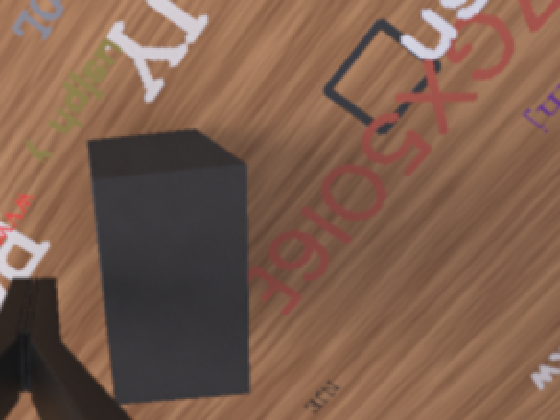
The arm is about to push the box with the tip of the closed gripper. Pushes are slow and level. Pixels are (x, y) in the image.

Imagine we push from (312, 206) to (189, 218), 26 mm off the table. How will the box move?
It slides, and turns counterclockwise by about 15° (seen from above).
